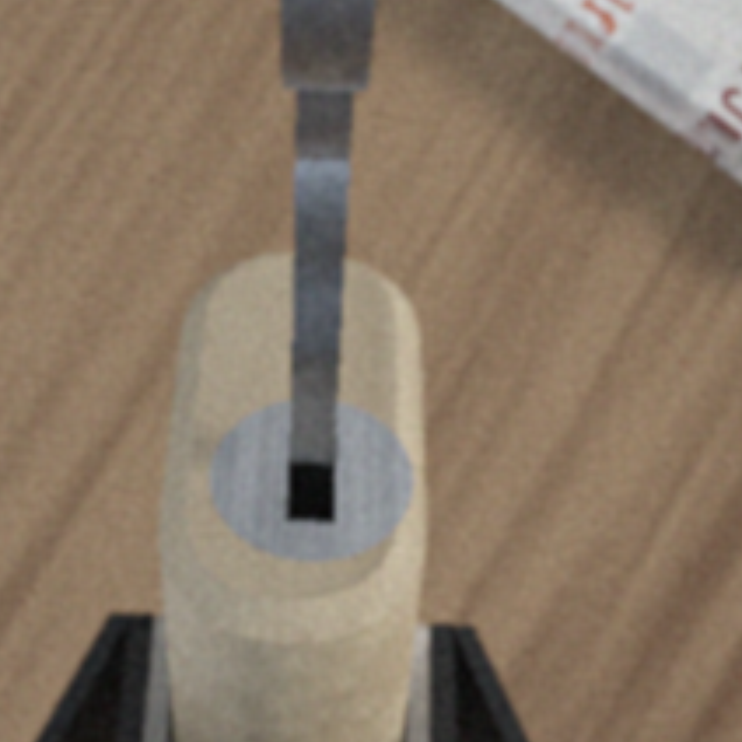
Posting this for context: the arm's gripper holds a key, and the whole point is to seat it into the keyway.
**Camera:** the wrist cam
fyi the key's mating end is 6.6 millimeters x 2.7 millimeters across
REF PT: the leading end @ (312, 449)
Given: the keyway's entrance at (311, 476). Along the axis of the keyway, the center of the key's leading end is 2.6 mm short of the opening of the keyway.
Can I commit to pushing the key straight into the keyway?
Yes. It's lined up and straight, so guide it straight in.
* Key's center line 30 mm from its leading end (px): (326, 45)
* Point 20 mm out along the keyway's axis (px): (319, 240)
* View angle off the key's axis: 39°
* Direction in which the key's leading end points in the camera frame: [-0.02, 0.72, 0.69]
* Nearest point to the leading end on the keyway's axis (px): (312, 449)
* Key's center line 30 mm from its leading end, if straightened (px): (326, 45)
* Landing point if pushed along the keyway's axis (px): (311, 476)
